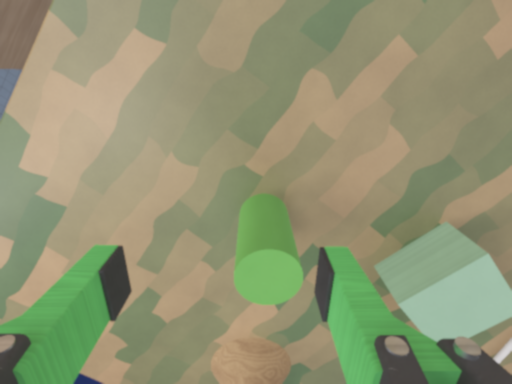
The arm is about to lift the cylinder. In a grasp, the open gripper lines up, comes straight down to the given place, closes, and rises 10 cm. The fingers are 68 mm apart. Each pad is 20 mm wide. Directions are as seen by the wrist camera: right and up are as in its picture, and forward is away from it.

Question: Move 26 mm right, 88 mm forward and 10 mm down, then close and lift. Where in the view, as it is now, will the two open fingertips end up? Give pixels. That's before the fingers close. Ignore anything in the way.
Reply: [226, 247] and [326, 248]

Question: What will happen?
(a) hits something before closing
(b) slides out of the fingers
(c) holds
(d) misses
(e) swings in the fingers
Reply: c

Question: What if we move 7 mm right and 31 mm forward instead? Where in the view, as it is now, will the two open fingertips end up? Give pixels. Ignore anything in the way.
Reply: [172, 250] and [317, 252]

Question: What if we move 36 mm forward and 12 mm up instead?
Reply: [161, 223] and [300, 224]
